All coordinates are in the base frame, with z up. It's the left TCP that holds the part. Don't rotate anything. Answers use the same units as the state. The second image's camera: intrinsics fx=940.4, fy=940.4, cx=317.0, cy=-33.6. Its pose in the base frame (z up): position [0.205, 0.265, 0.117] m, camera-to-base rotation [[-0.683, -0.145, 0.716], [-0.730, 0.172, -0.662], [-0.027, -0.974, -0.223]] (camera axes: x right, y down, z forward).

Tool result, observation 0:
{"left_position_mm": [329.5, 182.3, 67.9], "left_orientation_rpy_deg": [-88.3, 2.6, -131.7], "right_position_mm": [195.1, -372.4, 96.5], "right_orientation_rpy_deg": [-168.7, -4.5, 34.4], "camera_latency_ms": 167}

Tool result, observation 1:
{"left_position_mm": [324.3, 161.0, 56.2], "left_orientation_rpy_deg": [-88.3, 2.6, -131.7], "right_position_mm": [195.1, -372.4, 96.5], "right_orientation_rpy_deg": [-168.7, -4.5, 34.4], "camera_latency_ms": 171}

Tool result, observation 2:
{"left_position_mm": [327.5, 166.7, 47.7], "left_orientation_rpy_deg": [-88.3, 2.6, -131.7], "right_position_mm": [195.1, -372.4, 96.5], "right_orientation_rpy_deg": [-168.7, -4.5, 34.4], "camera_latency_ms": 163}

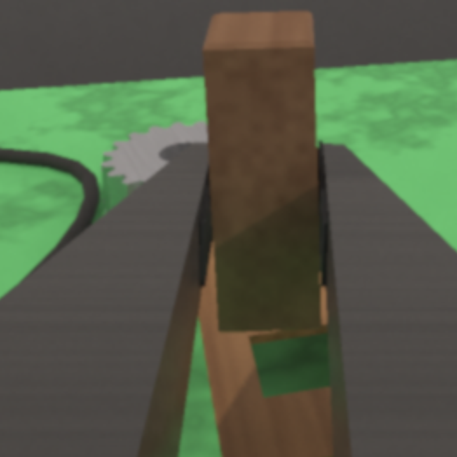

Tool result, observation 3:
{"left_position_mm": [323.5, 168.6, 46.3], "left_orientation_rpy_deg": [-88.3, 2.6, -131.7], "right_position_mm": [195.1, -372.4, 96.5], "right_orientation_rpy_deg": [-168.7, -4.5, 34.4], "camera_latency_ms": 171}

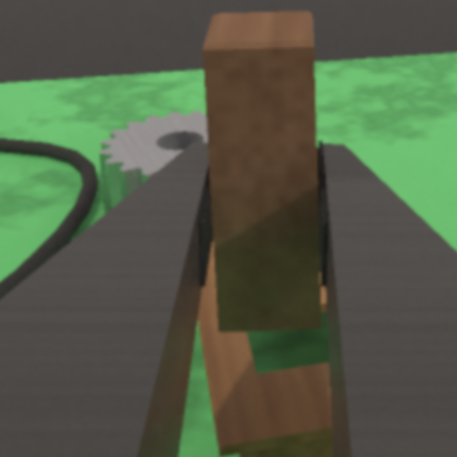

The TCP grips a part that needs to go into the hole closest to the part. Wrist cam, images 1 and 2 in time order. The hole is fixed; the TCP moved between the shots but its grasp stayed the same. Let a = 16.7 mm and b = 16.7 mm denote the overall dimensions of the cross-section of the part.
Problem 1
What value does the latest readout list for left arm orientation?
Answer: [-88.3, 2.6, -131.7]
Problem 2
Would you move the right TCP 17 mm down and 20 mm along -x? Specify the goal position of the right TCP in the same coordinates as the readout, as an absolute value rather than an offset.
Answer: [175.1, -372.4, 79.5]
